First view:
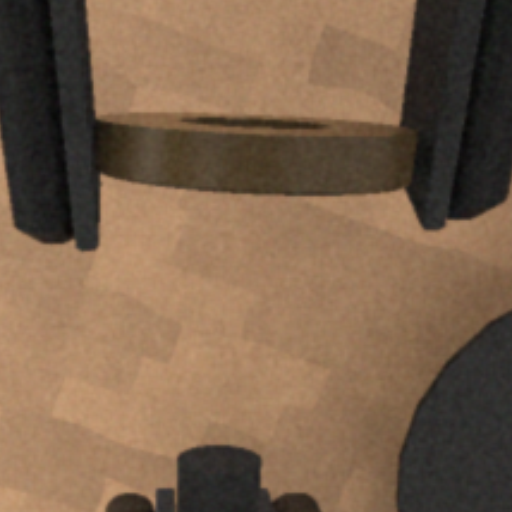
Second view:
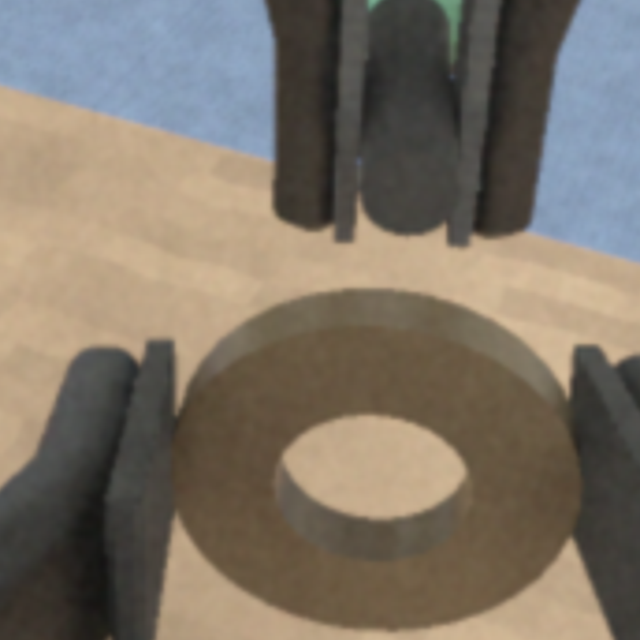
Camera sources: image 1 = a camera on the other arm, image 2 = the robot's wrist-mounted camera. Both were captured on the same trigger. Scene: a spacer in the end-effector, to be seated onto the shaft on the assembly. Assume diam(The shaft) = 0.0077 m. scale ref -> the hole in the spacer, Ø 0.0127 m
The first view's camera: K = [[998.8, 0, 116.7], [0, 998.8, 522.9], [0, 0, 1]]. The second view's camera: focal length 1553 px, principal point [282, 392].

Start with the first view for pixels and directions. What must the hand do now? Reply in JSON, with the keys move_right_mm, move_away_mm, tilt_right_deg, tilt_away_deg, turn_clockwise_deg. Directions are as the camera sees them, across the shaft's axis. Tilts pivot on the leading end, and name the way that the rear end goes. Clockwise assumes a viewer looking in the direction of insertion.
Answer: {"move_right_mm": -1.9, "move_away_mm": -4.0, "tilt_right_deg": -3, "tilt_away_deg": 1, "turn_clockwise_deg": 0}
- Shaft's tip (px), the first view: [219, 458]
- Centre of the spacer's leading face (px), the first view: [250, 175]
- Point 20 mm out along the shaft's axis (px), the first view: [225, 232]
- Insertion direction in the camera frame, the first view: [0.01, 0.91, 0.41]
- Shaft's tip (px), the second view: [409, 195]
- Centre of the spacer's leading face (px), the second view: [375, 448]
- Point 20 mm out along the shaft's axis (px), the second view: [412, 364]
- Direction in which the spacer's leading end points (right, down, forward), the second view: [0.10, -0.64, 0.77]
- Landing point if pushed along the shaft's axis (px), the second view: [377, 235]
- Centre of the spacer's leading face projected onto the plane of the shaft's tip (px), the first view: [239, 444]
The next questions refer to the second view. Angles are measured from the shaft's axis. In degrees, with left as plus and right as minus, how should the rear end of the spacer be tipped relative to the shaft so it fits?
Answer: -2.7°
